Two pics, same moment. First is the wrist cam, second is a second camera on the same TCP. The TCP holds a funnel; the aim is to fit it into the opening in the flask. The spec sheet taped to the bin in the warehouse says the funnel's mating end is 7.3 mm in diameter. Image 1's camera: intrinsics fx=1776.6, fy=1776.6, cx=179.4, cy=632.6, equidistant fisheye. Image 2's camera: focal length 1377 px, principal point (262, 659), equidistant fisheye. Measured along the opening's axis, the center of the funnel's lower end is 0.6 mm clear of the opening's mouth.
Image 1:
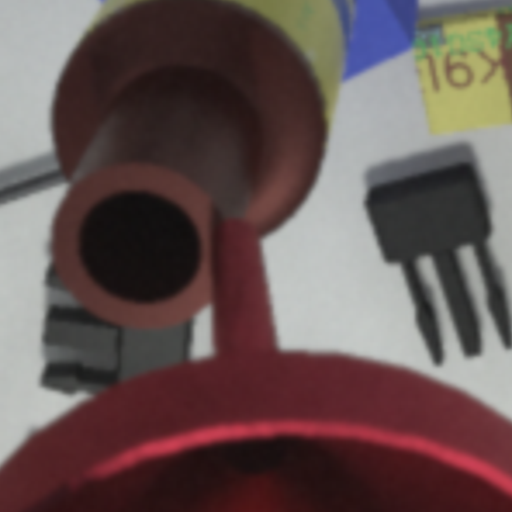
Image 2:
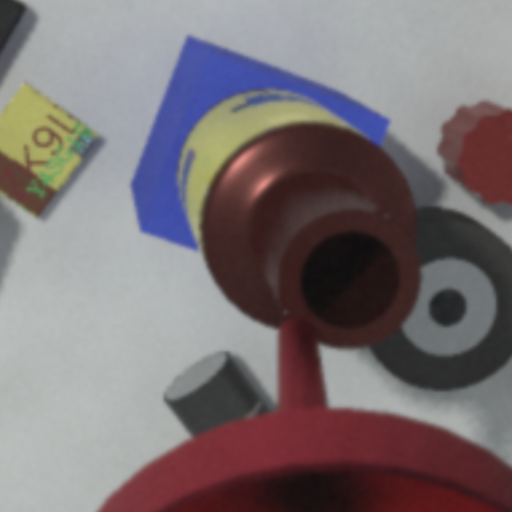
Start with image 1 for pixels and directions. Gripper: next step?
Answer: Swing the funnel's tail end 8 deg to the left and 4 deg away from the viewer, pivoting on its leading end. Shift the funnel 10.0 mm to the left and 5.1 mm away from the viewer. Then guide it straight in.

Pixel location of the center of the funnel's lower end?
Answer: (235, 241)

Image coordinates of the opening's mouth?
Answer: (139, 247)

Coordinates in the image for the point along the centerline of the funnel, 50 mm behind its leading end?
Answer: (256, 469)

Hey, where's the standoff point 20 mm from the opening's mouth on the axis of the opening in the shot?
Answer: (107, 328)

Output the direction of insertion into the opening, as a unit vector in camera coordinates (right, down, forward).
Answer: [0.15, -0.61, 0.78]

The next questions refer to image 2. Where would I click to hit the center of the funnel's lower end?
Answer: (297, 336)

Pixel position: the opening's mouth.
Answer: (350, 280)

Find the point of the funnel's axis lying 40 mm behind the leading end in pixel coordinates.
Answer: (308, 466)

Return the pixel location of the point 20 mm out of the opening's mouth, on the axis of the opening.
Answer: (378, 316)

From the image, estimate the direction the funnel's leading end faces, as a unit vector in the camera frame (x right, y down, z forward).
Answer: [-0.01, -0.59, 0.81]

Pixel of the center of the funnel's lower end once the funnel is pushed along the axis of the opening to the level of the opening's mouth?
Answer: (296, 335)

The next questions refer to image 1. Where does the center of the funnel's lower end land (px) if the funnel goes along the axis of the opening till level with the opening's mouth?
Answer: (236, 239)

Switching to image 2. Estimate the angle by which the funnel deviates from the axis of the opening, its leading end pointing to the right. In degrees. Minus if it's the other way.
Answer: 6
